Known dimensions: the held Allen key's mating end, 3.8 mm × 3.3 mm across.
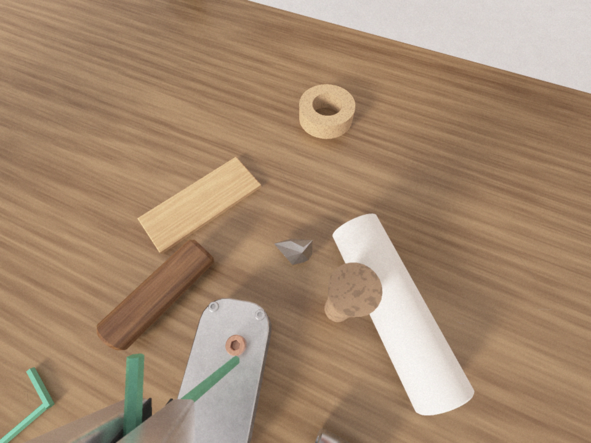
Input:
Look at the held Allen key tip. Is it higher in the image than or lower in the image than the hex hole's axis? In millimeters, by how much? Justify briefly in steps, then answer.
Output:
Tip at (236, 360), hex hole at (234, 345)
Gap along the axis ≈ 8.0 mm
Pushed straight in, it lands at (239, 359)
Its miss has a component of 14.6 px down in the image
Scale that way ≈ 2.44 px/mm
Offset = 14.6 / 2.44 = 6.0 mm
Answer: 6.0 mm lower
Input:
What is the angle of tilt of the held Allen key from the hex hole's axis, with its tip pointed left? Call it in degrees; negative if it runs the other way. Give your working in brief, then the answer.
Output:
Tip at (236, 360)
30 mm back along its center line: (196, 392)
If it were straight, that would be at (218, 362)
The difference has a component of 19.7 px left
At about 3.1 px/mm, that's 19.7 / 3.1 = 6.4 mm
Its tail end leans asin(6.4 / 30) = 12° that way, so its tip points right
Answer: -12
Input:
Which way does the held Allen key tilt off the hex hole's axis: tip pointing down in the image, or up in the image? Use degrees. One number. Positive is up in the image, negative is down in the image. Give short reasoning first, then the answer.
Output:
Tip at (236, 360)
30 mm back along its center line: (196, 392)
If it were straight, that would be at (218, 362)
The difference has a component of 31.4 px down in the image
At about 3.53 px/mm, that's 31.4 / 3.53 = 8.9 mm
Its tail end leans asin(8.9 / 30) = 17° that way, so its tip points up in the image
Answer: 17
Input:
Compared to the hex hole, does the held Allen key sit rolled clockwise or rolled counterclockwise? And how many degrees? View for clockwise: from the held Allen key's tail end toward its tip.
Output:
Hard to tell from this view: somewhere between 1° clockwise and 28° counterclockwise. I'd look again from closer, or from another side.
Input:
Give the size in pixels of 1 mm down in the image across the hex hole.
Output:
2.4
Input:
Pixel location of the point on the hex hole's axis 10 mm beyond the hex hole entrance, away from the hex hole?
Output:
(230, 344)
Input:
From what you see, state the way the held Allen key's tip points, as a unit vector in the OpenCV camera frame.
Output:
[0.22, 0.11, 0.97]
